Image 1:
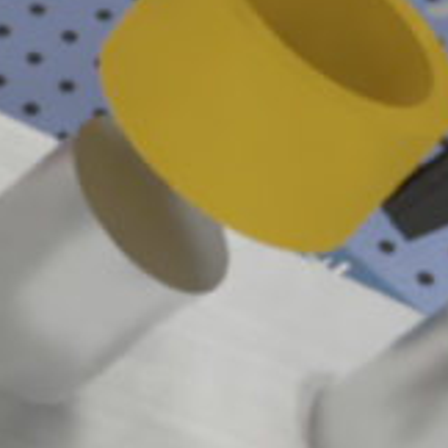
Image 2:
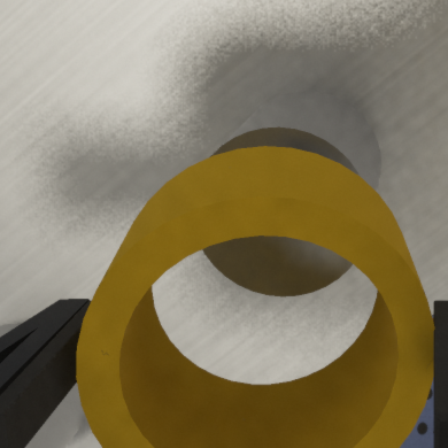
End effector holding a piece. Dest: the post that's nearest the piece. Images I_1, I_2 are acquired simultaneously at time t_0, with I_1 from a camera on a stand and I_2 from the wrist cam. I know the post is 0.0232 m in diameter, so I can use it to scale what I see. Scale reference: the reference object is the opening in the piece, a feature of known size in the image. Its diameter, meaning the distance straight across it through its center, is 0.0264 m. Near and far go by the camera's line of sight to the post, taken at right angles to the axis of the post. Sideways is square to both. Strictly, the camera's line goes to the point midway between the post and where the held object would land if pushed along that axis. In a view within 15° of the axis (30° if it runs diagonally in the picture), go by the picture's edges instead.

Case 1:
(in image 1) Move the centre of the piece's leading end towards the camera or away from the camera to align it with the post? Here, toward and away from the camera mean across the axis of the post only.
towards

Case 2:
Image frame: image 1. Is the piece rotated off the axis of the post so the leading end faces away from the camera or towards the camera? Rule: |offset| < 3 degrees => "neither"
neither

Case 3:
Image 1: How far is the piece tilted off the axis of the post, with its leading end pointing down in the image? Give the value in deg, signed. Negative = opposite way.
10

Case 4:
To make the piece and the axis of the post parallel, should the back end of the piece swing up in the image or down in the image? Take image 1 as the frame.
down
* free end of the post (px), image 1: (152, 203)
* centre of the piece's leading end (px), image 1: (228, 135)
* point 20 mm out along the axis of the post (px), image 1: (283, 99)
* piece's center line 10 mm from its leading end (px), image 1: (283, 71)
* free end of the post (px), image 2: (280, 214)
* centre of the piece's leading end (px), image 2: (268, 283)
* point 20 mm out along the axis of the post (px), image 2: (245, 279)
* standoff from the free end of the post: 9.7 mm
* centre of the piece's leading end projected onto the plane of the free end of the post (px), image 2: (282, 252)
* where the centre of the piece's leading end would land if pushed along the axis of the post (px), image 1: (167, 184)

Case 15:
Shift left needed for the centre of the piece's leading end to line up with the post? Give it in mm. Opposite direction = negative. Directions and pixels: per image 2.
2.5

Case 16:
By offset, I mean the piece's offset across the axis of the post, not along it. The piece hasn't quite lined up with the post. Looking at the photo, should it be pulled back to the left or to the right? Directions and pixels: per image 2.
It should be pulled back to the left.
